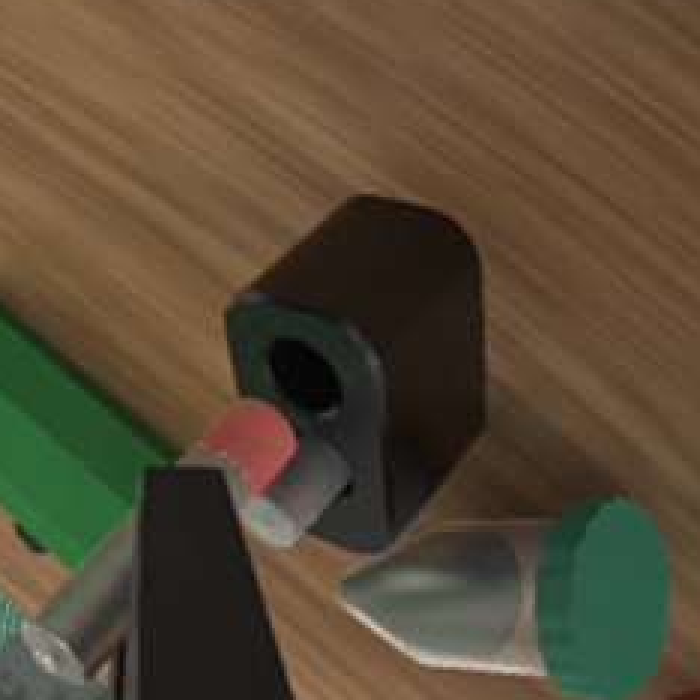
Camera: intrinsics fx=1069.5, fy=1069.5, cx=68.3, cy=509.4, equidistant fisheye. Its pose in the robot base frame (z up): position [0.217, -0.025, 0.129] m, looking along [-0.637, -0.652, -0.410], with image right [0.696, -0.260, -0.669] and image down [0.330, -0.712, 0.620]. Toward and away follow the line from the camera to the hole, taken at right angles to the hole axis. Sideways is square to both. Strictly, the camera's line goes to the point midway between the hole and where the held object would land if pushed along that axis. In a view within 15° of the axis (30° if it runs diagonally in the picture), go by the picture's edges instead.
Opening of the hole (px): x=301, y=378
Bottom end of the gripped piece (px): x=265, y=426
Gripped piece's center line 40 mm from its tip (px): x=73, y=633
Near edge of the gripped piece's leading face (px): x=280, y=411
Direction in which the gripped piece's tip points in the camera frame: [0.65, -0.65, 0.39]
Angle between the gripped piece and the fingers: 42°
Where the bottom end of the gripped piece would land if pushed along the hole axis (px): x=317, y=373
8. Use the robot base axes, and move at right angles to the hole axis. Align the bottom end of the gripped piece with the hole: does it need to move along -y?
Yes
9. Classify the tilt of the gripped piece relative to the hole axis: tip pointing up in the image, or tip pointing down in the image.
Up
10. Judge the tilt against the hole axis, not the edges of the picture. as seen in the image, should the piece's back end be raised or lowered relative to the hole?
it should be raised.
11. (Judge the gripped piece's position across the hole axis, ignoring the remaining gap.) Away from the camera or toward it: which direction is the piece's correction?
Away from the camera.
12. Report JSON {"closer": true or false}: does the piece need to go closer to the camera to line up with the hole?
{"closer": false}
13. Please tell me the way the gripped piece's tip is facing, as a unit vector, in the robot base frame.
[-0.01, 0.04, -1.00]
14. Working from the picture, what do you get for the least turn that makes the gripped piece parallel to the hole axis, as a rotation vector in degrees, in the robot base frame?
[-2, -1, 0]
